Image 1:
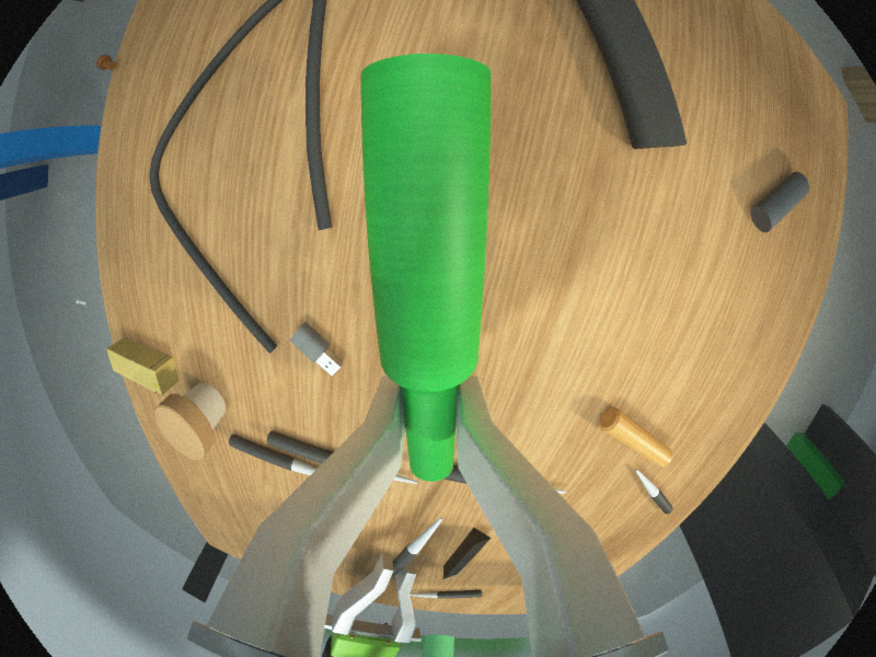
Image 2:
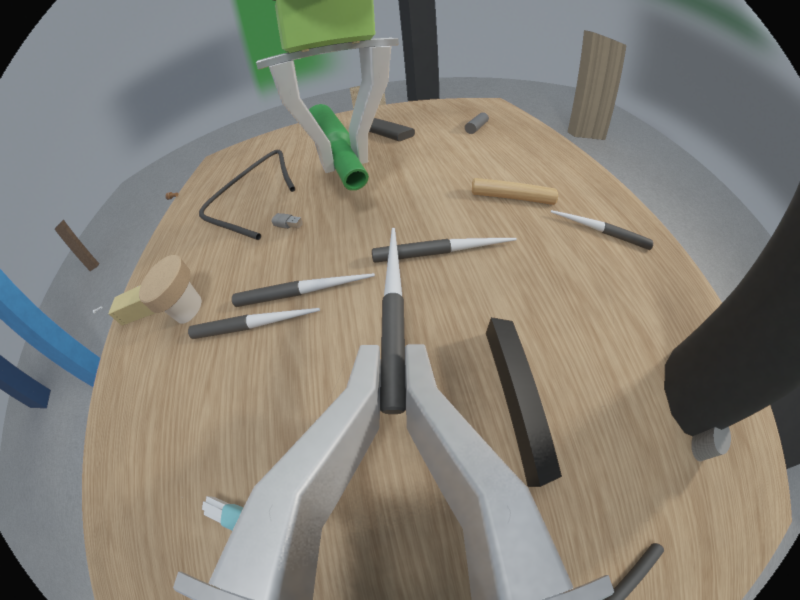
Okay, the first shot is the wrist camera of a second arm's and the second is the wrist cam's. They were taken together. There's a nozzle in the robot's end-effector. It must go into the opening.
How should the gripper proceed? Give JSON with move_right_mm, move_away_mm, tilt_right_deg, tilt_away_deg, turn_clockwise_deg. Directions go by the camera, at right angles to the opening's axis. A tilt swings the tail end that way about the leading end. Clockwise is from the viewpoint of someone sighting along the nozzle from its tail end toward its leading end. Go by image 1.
{"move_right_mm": -5.1, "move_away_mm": 0.2, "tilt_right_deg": 23, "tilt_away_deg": 5, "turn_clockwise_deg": 0}
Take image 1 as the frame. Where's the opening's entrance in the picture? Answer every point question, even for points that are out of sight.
[431, 464]
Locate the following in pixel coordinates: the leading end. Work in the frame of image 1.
[441, 518]
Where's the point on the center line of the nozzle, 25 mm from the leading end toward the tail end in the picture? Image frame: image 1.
[426, 534]
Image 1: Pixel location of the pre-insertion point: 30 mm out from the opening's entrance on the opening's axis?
[432, 494]
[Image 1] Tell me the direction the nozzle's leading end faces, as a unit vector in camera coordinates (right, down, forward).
[0.38, -0.83, -0.41]
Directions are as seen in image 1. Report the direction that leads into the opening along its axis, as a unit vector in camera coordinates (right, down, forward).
[0.00, -0.85, -0.52]
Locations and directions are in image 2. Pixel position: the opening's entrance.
[356, 179]
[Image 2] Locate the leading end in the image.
[393, 228]
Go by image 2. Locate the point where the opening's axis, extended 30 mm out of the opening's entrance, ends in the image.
[369, 202]
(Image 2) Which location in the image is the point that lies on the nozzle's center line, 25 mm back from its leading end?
[393, 258]
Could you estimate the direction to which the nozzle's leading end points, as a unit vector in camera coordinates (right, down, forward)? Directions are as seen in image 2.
[-0.01, -0.82, 0.57]
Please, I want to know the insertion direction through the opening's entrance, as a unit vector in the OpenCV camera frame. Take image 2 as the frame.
[-0.39, -0.80, 0.45]
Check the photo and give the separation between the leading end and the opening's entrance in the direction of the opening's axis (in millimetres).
60.3
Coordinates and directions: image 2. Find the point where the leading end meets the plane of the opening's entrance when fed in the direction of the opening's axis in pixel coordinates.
[362, 178]
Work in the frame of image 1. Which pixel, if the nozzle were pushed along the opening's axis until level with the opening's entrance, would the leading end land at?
[442, 464]
